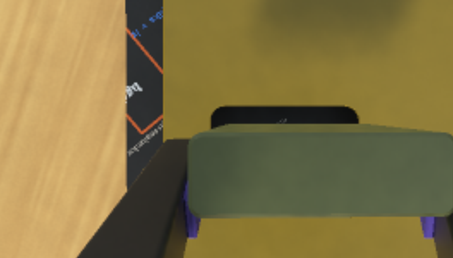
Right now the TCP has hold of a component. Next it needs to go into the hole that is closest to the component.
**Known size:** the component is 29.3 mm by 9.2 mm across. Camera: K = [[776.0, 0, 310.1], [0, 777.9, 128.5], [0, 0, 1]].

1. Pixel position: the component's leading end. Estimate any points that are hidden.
(298, 147)
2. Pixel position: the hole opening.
(285, 134)
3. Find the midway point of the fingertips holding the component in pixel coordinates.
(310, 154)
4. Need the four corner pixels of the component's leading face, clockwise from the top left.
(224, 126), (371, 126), (371, 169), (224, 169)
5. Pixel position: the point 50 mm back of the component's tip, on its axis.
(314, 165)
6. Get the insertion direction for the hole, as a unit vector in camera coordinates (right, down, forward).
[-0.07, -0.02, 1.00]
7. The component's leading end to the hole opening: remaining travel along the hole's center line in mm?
Hard to tell when looking along the axis: about 15 to 33 mm. A look from the side would help.
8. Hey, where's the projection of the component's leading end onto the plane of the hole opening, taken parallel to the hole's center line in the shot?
(293, 143)
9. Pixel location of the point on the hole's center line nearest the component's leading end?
(288, 137)
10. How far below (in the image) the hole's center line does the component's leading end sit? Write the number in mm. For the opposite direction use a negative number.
+2
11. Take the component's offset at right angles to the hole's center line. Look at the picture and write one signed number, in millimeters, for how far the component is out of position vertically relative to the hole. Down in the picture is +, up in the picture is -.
+2 mm
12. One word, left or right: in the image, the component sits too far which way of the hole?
right
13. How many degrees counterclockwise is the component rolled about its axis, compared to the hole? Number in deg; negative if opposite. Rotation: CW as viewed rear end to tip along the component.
0.0
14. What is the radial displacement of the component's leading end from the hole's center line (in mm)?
3 mm
